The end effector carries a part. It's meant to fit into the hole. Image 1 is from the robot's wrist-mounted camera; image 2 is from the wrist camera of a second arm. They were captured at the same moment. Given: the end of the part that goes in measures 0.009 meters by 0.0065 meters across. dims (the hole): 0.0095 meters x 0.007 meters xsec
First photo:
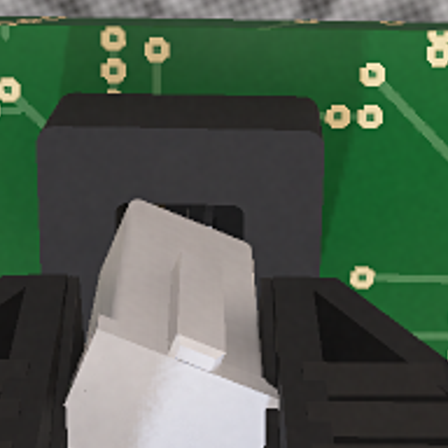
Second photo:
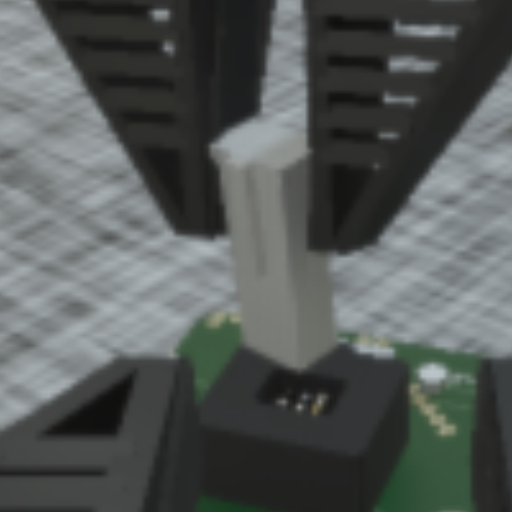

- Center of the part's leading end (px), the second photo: (290,346)
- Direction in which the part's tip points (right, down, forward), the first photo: [0.01, -0.35, 0.94]
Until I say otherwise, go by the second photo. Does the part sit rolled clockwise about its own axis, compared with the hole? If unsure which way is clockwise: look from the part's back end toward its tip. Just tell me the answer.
Yes
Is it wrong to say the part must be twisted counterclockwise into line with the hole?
No
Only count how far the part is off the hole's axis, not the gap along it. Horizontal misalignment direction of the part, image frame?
left
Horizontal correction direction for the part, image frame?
right
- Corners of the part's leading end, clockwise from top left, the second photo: (241,346), (282,320), (340,346), (299,373)
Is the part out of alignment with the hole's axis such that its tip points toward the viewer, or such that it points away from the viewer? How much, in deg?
1 degree toward
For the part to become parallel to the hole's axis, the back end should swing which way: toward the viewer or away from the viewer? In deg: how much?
1 degree toward
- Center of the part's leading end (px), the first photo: (175,261)
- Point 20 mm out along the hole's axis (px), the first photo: (160,357)
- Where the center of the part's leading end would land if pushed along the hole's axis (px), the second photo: (294,399)
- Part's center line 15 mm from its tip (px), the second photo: (276,228)
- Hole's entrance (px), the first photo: (179,249)
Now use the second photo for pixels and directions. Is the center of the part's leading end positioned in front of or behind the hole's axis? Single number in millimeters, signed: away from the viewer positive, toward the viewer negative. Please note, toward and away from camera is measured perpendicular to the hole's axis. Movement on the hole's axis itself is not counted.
-1.5
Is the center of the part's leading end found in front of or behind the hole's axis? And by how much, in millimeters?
1.5 mm in front
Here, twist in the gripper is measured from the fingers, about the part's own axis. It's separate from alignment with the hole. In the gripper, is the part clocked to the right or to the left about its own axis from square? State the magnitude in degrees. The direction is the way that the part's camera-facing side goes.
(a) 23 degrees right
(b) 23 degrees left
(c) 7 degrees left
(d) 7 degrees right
b
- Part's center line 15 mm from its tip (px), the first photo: (170,348)
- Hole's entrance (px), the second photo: (301,390)
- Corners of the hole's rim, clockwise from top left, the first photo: (115,202), (244,205), (242,294), (116,291)
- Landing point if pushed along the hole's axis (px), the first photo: (181,227)
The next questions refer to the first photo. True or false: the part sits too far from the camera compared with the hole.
False
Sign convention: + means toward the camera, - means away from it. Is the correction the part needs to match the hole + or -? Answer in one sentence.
The correction is -.
